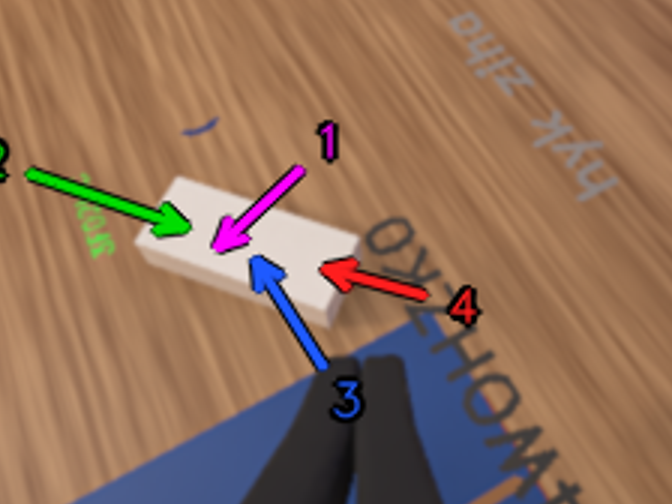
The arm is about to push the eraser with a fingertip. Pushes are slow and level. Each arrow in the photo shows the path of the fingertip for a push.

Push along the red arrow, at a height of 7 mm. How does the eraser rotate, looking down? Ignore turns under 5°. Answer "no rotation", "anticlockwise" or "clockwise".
no rotation
